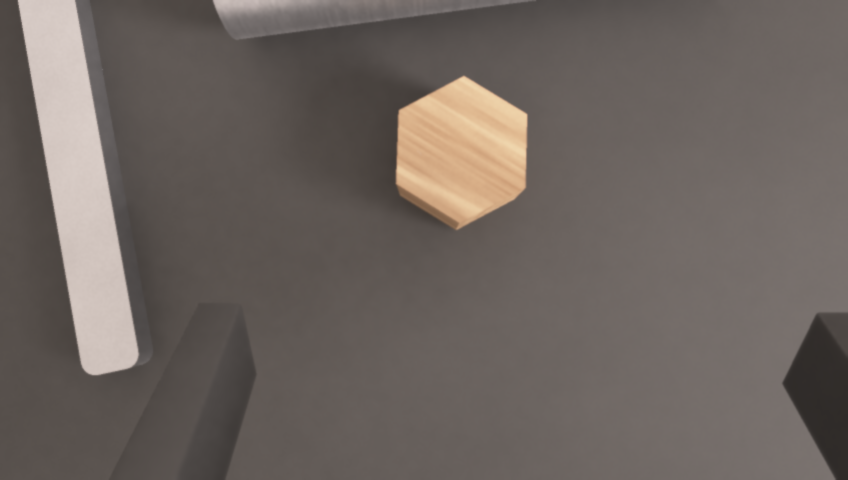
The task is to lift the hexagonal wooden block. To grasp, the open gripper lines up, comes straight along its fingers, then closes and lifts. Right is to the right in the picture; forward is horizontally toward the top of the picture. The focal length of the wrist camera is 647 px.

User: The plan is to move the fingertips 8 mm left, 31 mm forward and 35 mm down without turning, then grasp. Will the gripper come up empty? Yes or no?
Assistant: Yes
